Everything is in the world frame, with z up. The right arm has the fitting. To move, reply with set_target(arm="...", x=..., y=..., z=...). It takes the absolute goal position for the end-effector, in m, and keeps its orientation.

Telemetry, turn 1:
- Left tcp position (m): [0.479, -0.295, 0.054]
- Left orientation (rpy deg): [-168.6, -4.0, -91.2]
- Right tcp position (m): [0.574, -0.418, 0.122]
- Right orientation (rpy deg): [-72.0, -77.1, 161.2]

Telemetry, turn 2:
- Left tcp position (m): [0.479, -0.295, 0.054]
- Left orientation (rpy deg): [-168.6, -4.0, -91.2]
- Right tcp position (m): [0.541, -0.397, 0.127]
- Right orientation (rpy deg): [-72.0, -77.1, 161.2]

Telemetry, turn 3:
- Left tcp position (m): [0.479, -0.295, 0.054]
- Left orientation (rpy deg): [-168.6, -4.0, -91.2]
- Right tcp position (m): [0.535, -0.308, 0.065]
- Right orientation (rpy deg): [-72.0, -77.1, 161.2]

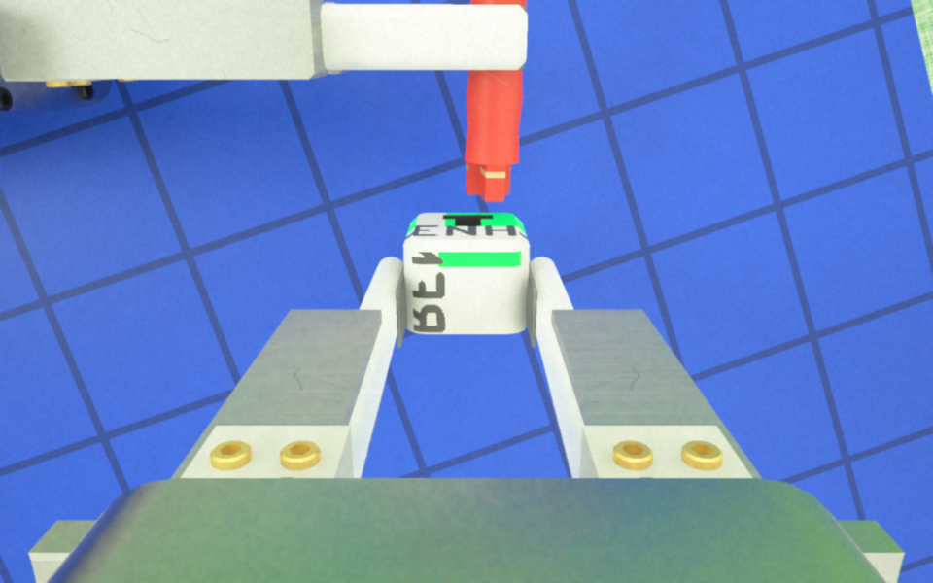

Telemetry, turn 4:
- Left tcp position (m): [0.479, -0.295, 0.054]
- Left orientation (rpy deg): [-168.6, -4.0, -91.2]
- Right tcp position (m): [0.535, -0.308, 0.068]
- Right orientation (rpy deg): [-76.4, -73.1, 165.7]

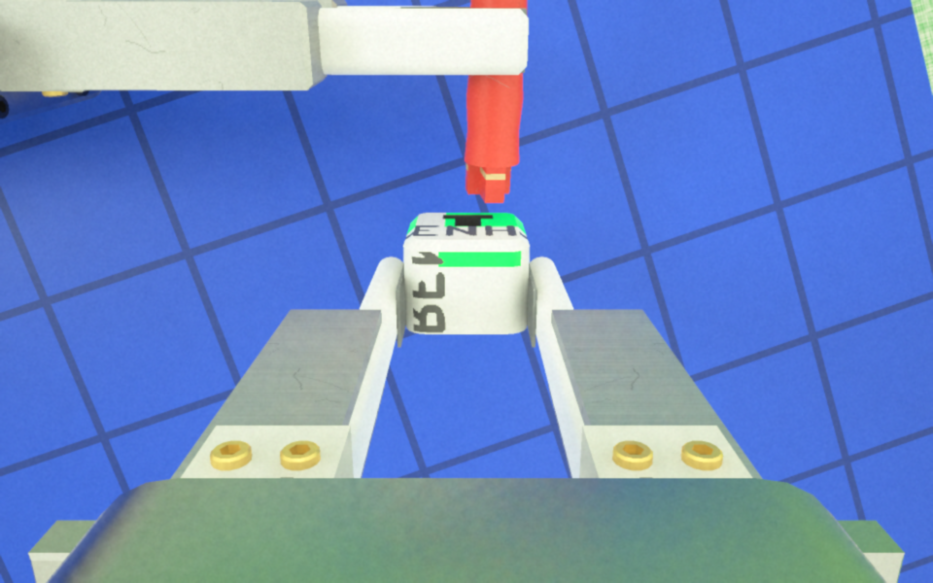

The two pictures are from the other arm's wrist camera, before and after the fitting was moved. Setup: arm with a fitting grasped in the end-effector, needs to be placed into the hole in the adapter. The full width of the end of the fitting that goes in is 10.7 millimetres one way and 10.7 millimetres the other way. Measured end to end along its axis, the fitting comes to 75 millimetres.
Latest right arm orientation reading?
[-76.4, -73.1, 165.7]
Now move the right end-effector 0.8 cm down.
set_target(arm="right", x=0.535, y=-0.308, z=0.060)
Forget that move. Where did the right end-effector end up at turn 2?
[0.541, -0.397, 0.127]
